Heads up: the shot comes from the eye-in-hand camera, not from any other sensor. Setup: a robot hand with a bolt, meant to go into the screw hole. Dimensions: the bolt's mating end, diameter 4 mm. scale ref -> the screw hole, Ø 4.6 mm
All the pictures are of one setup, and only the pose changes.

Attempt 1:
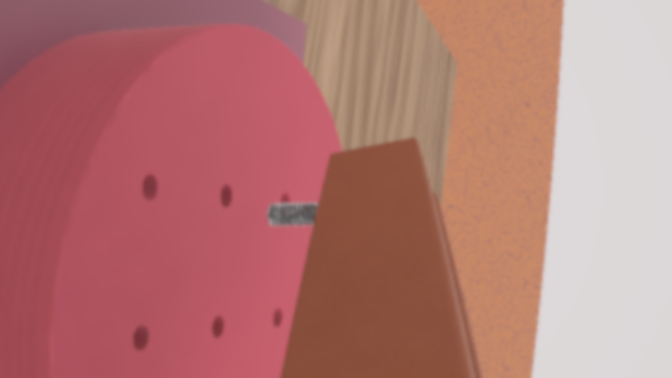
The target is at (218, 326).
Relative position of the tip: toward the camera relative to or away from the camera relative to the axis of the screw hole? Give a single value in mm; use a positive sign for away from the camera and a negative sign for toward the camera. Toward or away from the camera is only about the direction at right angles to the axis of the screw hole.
-19.6

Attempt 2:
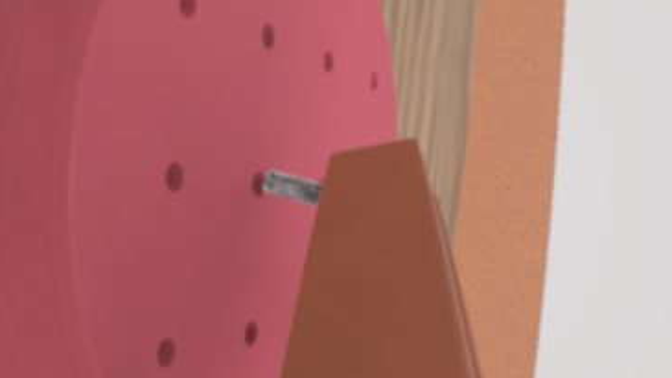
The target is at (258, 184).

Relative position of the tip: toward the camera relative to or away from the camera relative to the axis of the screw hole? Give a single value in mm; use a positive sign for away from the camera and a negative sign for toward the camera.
-0.9

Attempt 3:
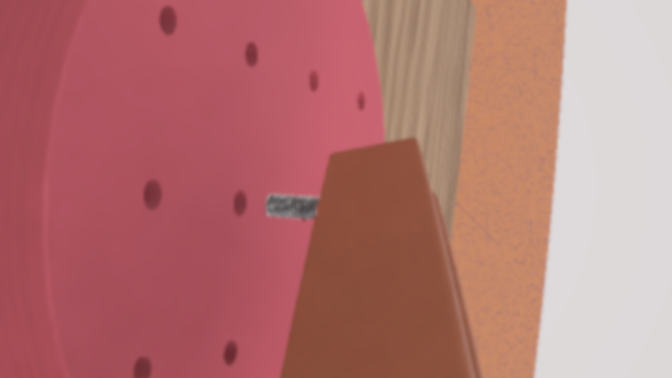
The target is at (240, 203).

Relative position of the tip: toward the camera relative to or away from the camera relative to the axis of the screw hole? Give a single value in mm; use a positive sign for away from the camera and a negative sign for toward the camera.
0.0

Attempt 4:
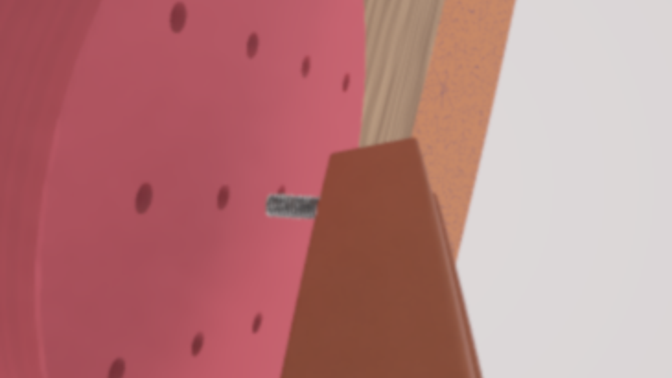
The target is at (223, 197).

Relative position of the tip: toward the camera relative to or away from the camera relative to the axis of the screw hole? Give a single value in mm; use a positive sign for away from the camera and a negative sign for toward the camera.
3.2

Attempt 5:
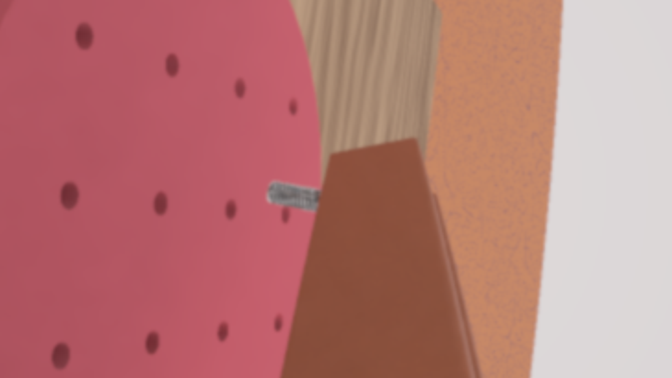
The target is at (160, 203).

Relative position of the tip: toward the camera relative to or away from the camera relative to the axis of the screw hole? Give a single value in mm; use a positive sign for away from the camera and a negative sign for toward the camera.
-0.5

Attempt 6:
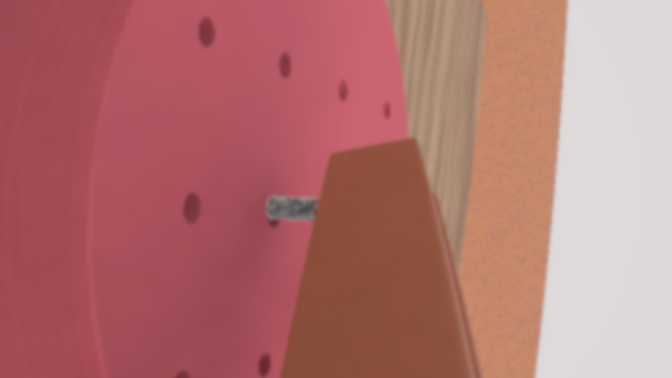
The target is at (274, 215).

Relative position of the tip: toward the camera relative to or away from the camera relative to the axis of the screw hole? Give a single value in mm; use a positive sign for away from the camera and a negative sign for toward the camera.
-1.8
